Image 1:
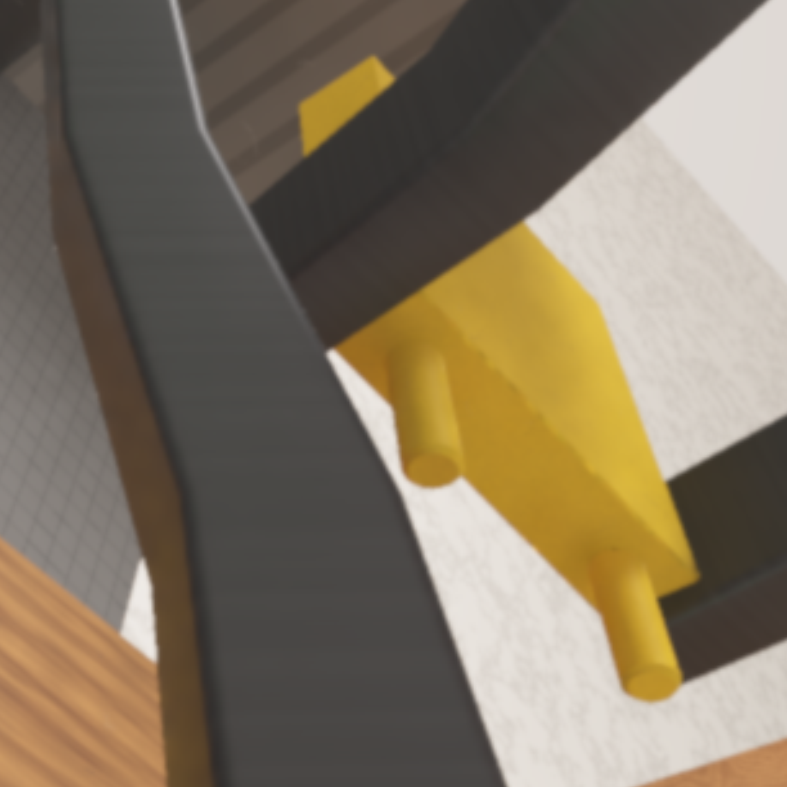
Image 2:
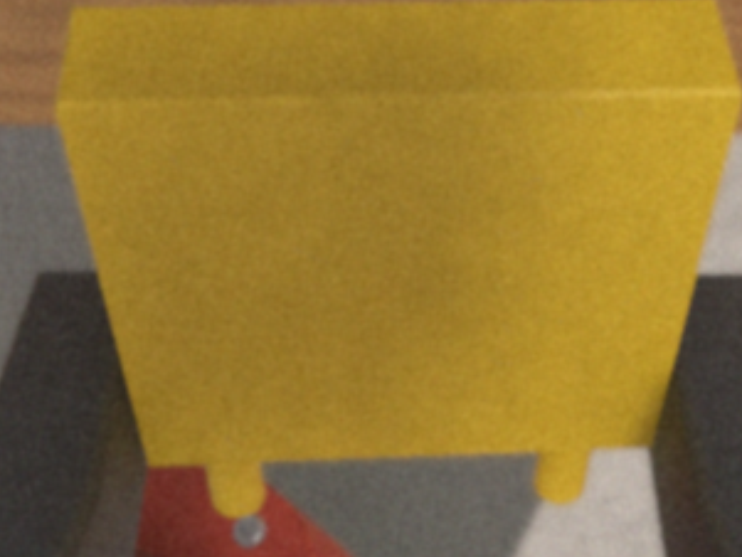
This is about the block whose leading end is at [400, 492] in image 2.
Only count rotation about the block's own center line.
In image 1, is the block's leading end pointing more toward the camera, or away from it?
Toward
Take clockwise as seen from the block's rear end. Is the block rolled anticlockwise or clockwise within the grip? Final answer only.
Anticlockwise
